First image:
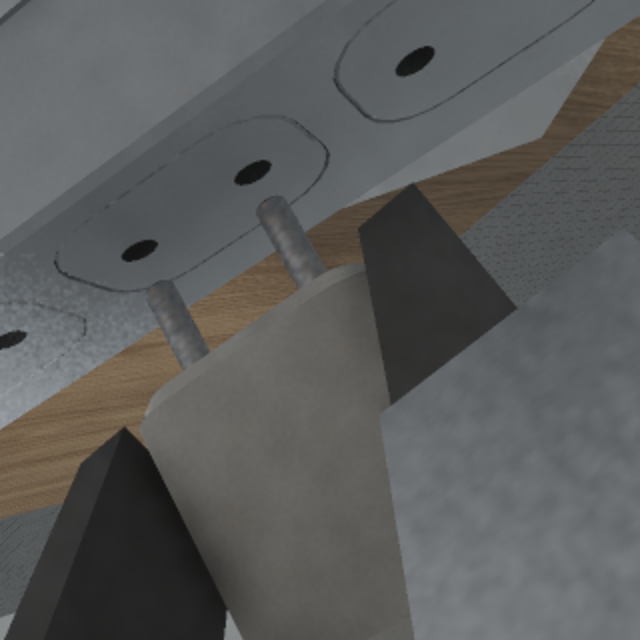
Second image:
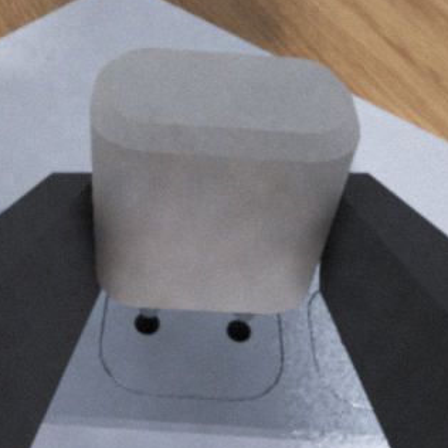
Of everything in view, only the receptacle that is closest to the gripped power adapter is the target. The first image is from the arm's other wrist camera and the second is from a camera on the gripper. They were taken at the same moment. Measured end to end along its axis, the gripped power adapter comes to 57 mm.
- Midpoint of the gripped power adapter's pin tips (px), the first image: (212, 246)
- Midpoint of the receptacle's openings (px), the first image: (194, 212)
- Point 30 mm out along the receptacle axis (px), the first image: (288, 410)
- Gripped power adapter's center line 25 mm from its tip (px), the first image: (299, 406)
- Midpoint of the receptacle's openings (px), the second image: (193, 327)
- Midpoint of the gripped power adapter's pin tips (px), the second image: (196, 311)
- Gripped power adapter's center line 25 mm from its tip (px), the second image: (207, 232)
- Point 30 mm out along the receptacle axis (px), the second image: (215, 235)
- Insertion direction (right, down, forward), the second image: [-0.15, 0.75, 0.65]
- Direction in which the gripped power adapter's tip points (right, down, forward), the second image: [-0.09, 0.75, 0.65]
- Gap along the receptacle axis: 5 mm
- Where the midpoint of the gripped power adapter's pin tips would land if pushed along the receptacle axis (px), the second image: (193, 325)
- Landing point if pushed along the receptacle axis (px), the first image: (196, 213)
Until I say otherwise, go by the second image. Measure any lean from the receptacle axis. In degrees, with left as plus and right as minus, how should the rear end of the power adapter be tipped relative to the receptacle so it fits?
-3°
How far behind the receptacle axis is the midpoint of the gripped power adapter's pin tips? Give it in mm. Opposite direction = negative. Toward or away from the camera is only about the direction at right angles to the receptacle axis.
0
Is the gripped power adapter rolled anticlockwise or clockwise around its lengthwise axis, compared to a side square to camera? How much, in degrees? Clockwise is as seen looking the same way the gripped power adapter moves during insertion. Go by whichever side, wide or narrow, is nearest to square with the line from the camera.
6° anticlockwise
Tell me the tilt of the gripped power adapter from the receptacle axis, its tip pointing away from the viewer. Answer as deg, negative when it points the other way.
+1
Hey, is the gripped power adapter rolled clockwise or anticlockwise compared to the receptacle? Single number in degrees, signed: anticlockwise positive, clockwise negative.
0
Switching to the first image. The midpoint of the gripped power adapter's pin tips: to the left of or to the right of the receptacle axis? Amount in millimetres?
0 mm
